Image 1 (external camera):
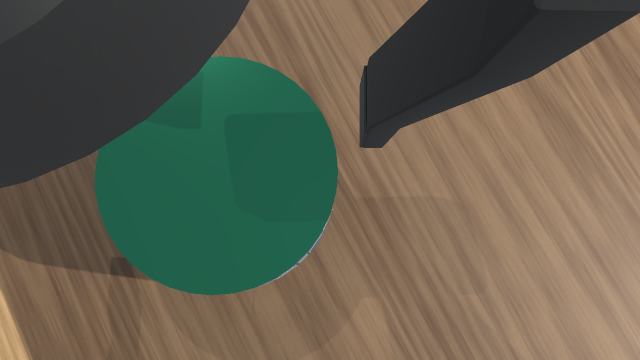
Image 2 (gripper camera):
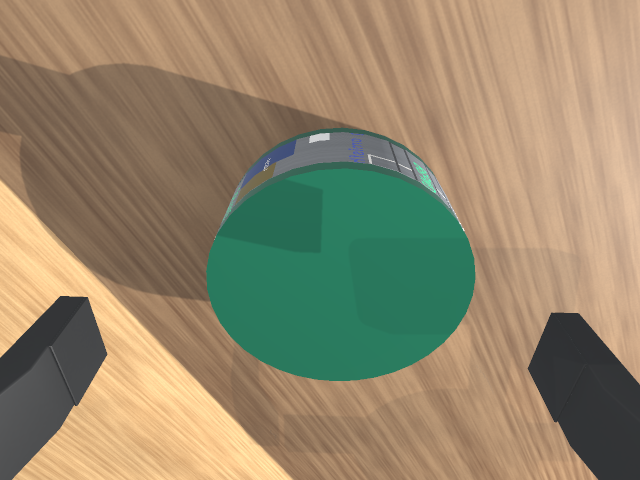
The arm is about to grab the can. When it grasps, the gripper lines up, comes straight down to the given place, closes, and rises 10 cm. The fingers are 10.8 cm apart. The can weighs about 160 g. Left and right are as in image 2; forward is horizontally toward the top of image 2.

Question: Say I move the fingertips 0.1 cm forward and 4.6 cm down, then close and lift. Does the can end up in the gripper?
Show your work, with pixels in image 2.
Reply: Open fingertips: (161, 227) and (483, 238)
Their height above the table: 1.9 cm
Way in: clear.
The fingers overlap it by 1.6 cm from their tips.
Width at the pads: 8.4 cm
Once gripped, the pads press on it about 5° from head-on.
Weight: about 160 g
Center of mass: (338, 261), 1.2 cm horizontally from the middle of where it's gripped
The pads can hold that.
Answer: Yes

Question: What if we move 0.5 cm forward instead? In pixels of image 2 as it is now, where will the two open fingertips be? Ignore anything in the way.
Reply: (93, 313) and (543, 328)

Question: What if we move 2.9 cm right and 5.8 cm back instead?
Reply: (240, 461) and (581, 473)
